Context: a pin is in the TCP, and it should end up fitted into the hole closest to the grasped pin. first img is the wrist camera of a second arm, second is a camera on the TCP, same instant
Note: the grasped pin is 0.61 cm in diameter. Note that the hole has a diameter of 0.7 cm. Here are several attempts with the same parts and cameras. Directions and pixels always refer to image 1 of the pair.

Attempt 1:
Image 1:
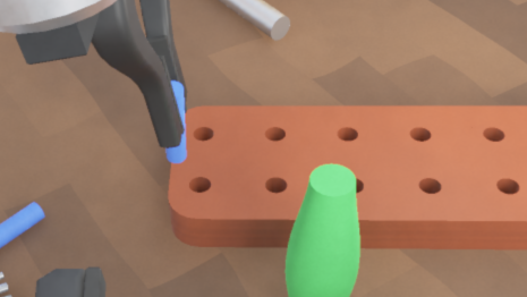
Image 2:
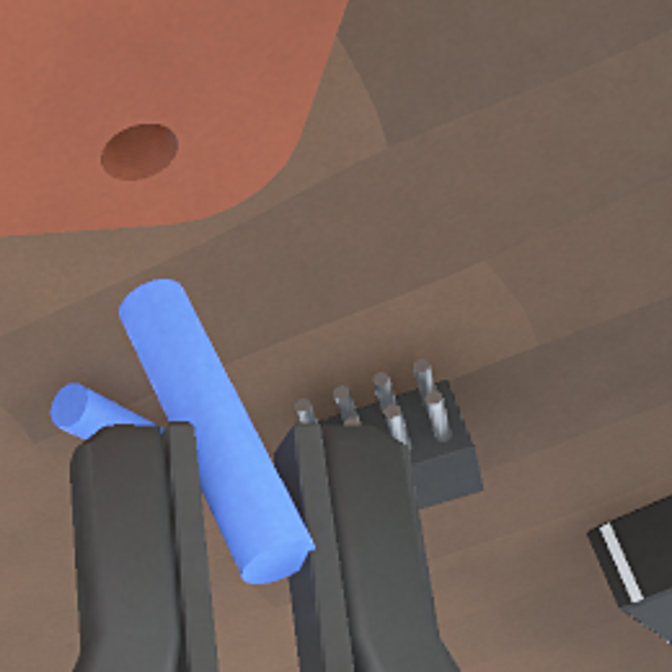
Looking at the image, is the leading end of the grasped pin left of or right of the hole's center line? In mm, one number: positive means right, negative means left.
-6.6

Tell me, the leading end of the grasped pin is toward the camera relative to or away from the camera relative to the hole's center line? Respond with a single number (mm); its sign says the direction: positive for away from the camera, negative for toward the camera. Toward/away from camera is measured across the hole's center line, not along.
1.0

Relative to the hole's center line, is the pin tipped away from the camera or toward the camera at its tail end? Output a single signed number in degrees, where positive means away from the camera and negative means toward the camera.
-9
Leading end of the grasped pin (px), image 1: (176, 155)
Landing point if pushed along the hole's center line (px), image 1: (179, 184)

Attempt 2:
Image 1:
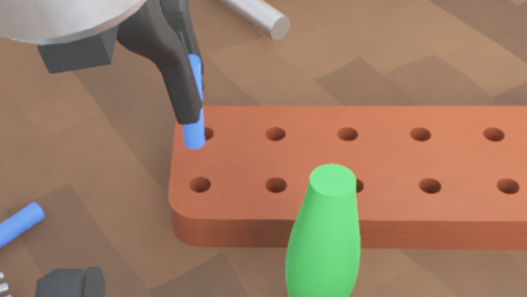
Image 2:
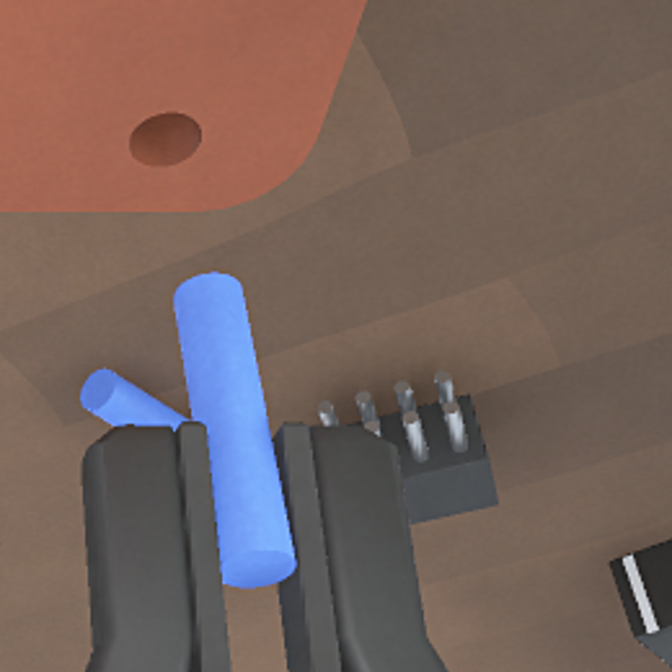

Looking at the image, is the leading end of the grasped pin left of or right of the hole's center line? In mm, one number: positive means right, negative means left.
-0.9

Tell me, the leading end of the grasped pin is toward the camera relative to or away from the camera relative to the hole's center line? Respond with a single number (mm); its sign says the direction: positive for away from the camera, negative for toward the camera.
-1.6

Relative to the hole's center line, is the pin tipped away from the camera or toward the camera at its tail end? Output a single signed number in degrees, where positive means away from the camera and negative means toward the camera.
0
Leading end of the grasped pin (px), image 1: (194, 142)
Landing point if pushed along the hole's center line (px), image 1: (197, 188)

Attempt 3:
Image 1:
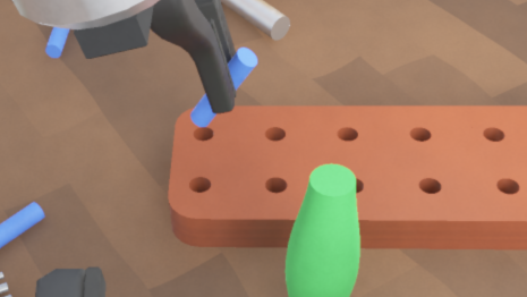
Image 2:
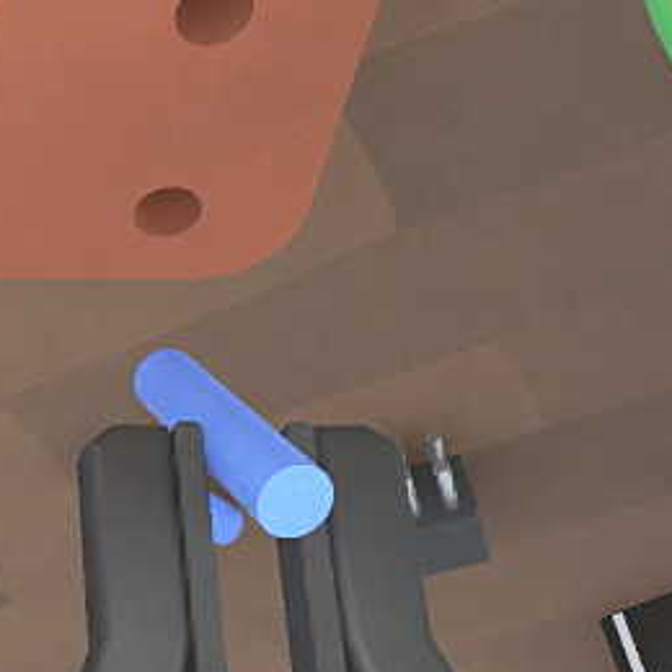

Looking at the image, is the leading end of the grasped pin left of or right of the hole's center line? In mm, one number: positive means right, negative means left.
1.2

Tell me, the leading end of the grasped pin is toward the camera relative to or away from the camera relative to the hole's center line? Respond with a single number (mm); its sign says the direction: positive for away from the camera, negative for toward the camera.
3.4

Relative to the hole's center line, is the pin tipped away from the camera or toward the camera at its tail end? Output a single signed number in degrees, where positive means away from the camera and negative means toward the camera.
-13
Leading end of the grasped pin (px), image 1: (199, 118)
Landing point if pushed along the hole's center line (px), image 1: (203, 177)
